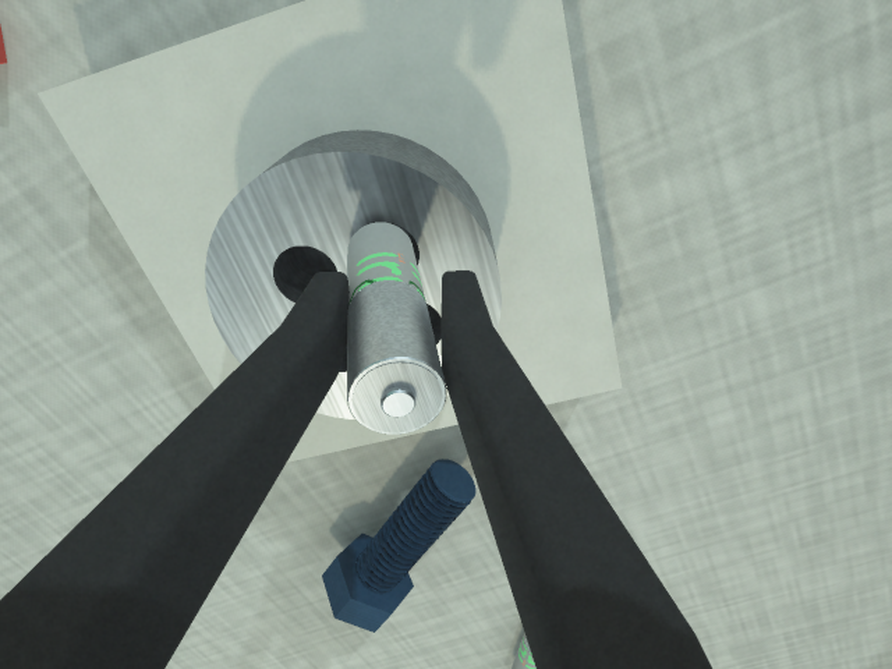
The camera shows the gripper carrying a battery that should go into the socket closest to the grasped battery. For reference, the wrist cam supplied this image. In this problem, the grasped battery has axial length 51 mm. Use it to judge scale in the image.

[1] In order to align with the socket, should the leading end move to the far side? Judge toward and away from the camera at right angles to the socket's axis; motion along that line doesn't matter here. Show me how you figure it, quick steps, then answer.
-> Leading end at [380, 252], socket at [386, 254]
Gap along the axis ≈ 1.2 mm
Pushed straight in, it lands at [381, 250]
Its miss has a component of 2.8 px to the near side
Scale that way ≈ 4.23 px/mm
Offset = 2.8 / 4.23 = 0.7 mm
Answer: Yes

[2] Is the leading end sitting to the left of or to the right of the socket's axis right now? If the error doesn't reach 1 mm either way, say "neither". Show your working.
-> Leading end at [380, 252], socket at [386, 254]
Gap along the axis ≈ 1.2 mm
Pushed straight in, it lands at [381, 250]
Its miss has a component of 5.9 px left
Scale that way ≈ 4.58 px/mm
Offset = 5.9 / 4.58 = 1.3 mm
Answer: Left

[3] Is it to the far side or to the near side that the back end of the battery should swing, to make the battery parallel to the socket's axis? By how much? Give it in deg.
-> Near side, 1 degree

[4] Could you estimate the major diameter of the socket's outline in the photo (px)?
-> 67 px

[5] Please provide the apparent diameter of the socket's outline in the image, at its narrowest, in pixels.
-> 62 px

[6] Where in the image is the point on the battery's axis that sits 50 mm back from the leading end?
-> [397, 399]

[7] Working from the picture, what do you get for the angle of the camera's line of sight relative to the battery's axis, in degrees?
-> 25 degrees

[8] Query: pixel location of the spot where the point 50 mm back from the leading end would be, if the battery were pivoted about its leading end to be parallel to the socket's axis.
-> [341, 382]
